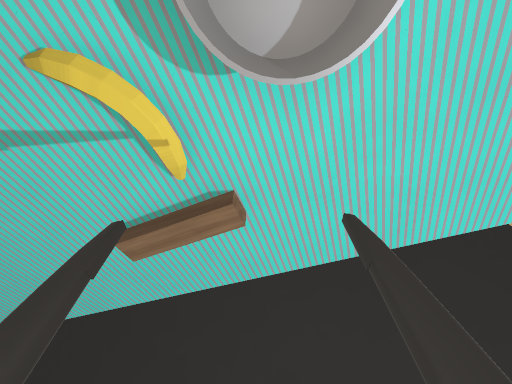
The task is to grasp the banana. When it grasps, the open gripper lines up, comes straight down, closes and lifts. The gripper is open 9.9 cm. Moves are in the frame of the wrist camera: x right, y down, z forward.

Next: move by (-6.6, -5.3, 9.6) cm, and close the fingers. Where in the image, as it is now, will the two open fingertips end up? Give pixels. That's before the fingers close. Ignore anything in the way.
(114, 148) and (225, 145)

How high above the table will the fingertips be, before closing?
0.8 cm

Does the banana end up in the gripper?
Yes.
